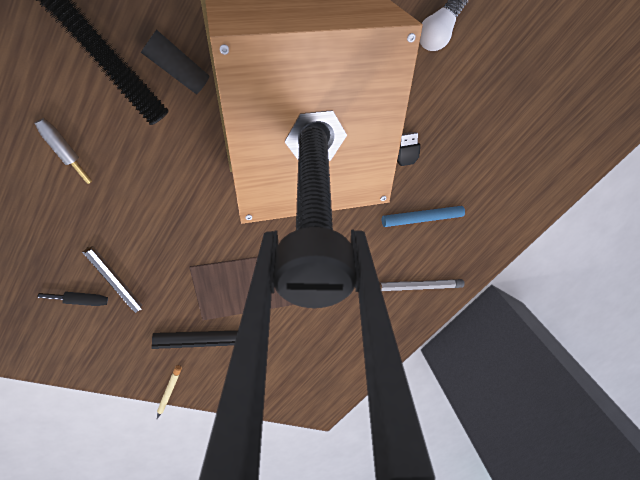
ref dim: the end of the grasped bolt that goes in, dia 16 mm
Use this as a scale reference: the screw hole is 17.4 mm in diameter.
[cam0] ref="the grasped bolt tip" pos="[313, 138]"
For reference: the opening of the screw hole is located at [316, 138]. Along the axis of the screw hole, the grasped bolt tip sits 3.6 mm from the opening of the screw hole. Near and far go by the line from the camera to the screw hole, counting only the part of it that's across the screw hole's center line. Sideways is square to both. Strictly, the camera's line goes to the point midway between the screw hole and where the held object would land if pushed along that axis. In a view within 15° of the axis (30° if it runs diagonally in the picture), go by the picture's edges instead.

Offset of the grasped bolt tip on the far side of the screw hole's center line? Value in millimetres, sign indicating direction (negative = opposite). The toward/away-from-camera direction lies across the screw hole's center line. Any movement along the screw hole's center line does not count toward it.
-3

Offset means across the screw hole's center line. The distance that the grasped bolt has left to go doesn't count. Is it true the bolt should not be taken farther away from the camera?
No

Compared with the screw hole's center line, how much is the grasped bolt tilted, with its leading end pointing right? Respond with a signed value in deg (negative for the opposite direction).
+11.8

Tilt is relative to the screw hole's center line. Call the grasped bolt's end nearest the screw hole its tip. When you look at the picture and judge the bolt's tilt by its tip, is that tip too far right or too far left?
The tip is too far right.
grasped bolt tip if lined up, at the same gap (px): [317, 141]
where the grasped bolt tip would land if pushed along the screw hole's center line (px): [311, 134]
